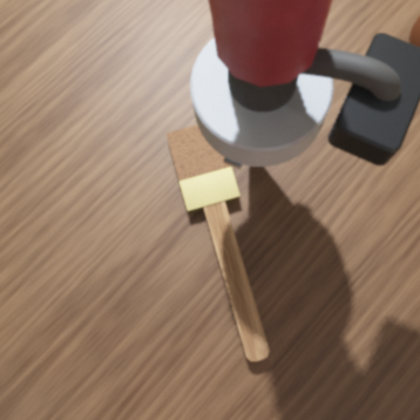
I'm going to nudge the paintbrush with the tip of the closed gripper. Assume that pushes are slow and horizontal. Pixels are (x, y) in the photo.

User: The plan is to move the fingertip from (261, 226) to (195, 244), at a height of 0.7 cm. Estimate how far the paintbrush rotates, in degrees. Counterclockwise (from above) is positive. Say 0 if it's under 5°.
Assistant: -25
